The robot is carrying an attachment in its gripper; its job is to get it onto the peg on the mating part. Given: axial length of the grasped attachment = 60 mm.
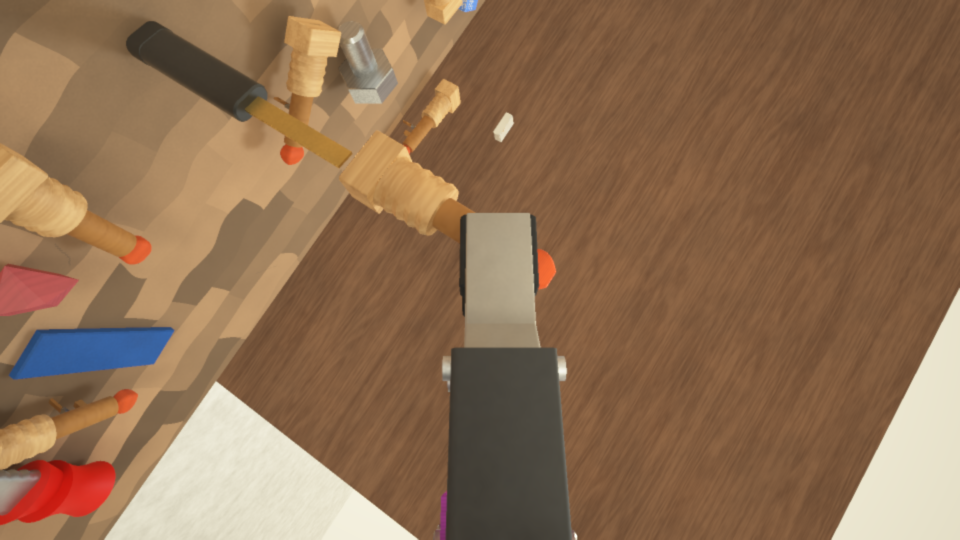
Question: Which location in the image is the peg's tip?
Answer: (345,160)

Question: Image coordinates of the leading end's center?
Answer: (364,164)

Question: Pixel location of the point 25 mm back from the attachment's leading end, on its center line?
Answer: (437,209)

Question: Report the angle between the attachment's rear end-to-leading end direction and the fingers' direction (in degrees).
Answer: 56°

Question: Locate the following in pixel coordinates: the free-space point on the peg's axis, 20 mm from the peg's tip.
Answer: (402,194)

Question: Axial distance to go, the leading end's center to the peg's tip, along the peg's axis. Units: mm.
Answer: 5.2 mm

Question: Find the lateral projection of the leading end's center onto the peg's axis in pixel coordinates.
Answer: (359,168)

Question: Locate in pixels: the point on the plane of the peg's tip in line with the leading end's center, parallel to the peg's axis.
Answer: (349,155)

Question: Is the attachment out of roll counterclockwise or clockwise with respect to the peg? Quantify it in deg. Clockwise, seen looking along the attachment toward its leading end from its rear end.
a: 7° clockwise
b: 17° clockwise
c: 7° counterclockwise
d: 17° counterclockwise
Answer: c

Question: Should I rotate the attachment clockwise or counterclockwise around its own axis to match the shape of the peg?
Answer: Clockwise

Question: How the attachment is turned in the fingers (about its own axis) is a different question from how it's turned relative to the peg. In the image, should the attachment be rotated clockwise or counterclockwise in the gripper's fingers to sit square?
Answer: clockwise

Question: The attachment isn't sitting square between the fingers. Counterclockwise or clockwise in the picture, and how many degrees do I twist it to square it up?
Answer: Clockwise, 7°

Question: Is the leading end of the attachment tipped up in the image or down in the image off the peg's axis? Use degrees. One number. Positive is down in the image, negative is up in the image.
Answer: -1

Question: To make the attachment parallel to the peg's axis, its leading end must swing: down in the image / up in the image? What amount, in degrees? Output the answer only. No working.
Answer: Down, 1°

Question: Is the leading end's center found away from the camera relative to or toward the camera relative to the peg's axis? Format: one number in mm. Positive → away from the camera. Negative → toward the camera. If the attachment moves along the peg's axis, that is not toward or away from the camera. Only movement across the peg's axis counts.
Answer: 0.7

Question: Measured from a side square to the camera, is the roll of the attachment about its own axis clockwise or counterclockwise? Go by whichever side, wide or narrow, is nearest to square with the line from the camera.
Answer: Clockwise

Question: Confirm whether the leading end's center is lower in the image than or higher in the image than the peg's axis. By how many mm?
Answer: Higher, 1.7 mm

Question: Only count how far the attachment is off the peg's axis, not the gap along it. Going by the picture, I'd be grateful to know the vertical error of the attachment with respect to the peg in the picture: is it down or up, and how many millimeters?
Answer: Up, 1.7 mm

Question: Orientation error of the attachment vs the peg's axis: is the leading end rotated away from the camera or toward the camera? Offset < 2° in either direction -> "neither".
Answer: neither
